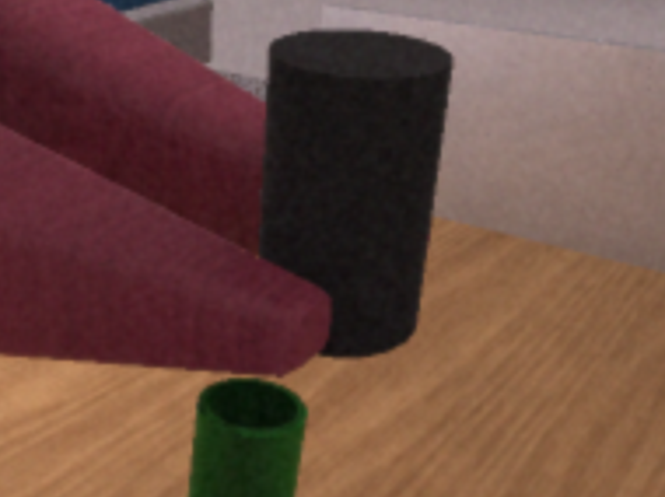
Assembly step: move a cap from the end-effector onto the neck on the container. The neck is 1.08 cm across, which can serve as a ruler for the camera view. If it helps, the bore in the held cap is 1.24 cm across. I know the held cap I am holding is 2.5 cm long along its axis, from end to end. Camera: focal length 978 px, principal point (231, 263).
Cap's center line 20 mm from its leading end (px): (354, 109)
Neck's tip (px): (252, 404)
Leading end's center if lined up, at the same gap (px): (264, 310)
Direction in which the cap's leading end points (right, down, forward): [-0.03, 0.89, 0.46]
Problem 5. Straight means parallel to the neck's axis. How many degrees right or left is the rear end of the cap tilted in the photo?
3° left.
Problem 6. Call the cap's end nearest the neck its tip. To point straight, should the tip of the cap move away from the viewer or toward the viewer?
toward
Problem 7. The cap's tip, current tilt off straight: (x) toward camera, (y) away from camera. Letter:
y
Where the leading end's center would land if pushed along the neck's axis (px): (321, 410)
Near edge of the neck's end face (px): (246, 433)
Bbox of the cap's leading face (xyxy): [255, 278, 416, 360]
